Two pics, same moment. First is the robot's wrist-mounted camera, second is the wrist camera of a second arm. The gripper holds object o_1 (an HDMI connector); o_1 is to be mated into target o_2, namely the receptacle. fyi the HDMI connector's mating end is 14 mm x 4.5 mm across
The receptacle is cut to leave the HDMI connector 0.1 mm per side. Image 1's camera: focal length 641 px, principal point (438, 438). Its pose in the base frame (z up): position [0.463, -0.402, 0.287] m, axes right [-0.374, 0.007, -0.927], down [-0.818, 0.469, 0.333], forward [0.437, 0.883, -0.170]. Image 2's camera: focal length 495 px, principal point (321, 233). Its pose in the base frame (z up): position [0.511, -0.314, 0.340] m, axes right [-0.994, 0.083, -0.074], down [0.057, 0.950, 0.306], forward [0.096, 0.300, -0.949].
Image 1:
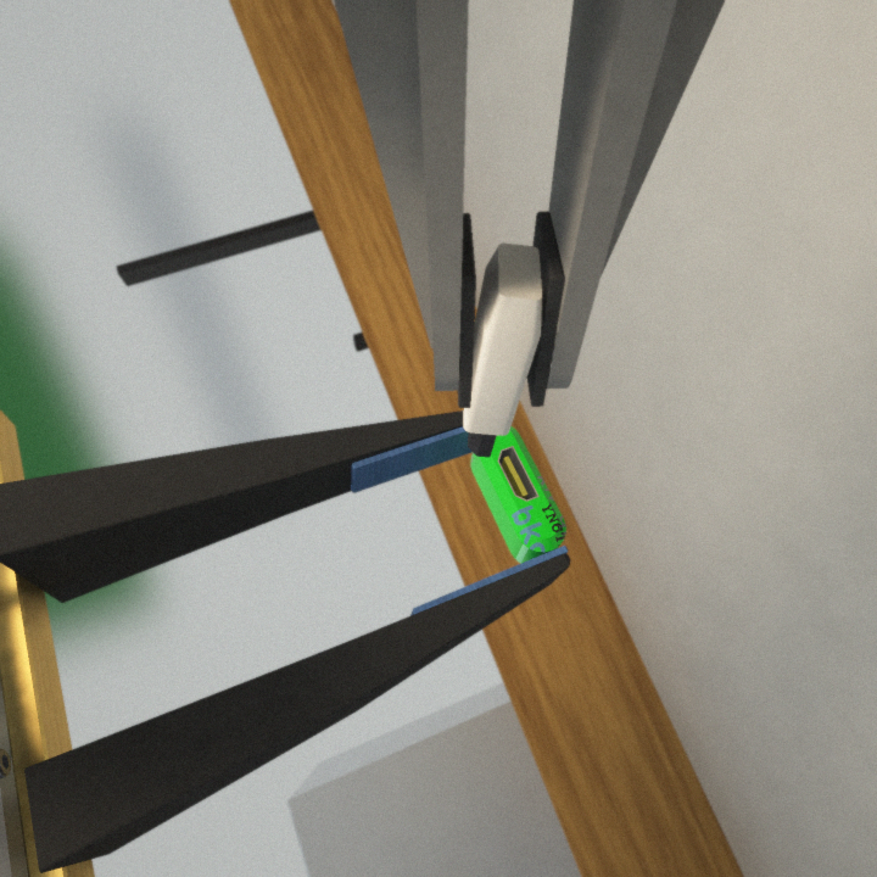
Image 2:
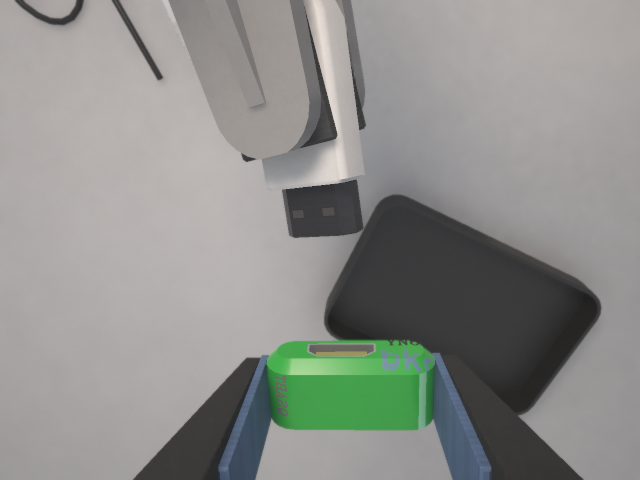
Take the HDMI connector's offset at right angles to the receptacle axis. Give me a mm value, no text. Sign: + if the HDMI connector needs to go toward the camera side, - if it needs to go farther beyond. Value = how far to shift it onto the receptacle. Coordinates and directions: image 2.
-11.8
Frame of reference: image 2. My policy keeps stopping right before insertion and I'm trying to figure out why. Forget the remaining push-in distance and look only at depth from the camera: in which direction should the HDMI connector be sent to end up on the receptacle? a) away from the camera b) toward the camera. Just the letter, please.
a
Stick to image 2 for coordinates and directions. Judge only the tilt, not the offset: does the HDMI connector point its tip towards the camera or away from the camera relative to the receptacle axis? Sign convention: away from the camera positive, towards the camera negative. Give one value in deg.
-8
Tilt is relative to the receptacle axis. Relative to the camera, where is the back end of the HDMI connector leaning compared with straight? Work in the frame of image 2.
Away from the camera
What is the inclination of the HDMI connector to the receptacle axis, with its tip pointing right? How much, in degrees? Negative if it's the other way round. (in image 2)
6
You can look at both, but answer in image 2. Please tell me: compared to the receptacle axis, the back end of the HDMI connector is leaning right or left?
Left
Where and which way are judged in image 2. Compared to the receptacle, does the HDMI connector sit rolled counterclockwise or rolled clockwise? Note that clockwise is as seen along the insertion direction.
Clockwise
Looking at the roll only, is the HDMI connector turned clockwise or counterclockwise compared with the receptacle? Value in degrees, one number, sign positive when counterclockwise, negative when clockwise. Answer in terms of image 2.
-26
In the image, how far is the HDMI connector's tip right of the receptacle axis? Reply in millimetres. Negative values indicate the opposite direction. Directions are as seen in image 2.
-2.7
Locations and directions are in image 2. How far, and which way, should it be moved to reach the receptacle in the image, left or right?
2.7 mm right
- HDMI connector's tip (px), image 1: (478, 428)
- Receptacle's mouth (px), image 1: (516, 474)
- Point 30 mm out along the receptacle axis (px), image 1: (535, 417)
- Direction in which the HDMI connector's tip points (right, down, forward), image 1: [-0.10, 0.57, 0.82]
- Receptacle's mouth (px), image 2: (341, 350)
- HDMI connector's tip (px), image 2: (323, 234)
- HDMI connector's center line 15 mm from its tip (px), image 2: (310, 149)
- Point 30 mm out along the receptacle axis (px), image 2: (336, 217)
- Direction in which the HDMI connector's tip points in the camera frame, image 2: [0.14, 0.98, 0.15]
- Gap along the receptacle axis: 30.0 mm
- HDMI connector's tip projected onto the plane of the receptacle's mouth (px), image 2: (329, 381)
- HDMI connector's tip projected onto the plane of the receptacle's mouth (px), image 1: (468, 484)
